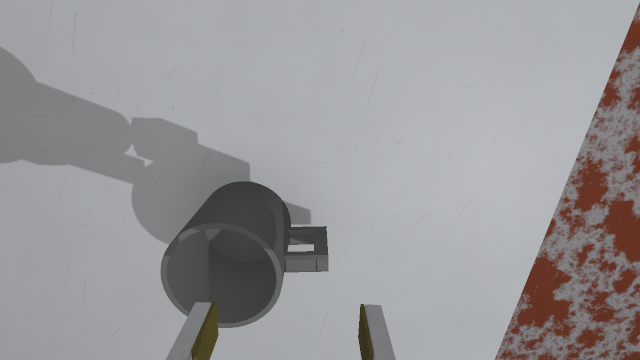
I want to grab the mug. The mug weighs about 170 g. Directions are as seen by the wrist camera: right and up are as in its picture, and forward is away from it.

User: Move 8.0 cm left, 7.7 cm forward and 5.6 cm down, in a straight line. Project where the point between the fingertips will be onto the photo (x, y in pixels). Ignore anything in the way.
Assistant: [179, 357]

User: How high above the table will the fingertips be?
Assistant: 6.7 cm

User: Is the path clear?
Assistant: Yes

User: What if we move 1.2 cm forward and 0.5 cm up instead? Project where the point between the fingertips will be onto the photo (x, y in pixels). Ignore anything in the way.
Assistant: [290, 298]

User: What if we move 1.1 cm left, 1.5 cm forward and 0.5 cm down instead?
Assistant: [268, 317]

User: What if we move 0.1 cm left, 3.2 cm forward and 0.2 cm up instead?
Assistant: [292, 290]

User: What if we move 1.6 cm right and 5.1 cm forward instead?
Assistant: [323, 284]

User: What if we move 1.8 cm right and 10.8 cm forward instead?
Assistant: [325, 262]

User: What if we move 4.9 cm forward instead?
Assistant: [296, 285]

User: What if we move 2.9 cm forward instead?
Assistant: [293, 297]

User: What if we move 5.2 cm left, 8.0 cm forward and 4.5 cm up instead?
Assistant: [221, 205]
